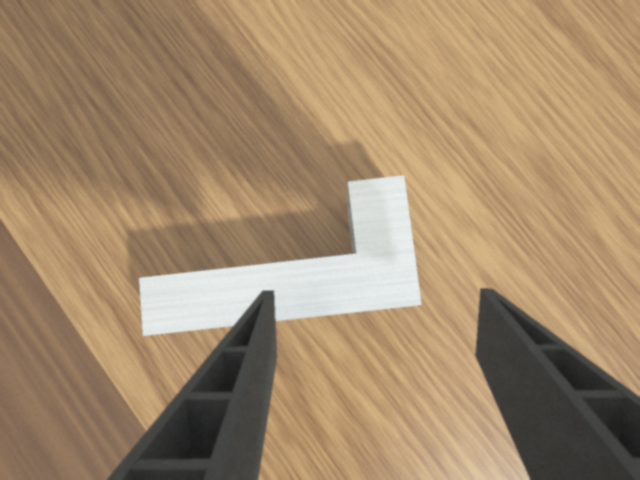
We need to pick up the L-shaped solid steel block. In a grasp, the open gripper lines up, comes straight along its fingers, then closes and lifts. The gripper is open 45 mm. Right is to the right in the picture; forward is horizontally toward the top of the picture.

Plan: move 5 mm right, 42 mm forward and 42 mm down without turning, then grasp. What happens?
It's held firmly, and lifts cleanly.

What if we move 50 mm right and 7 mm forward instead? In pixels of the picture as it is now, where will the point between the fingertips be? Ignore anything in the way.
(601, 290)

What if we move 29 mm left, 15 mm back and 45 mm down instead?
(267, 372)

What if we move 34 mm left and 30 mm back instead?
(222, 461)

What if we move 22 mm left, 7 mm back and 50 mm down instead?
(292, 342)
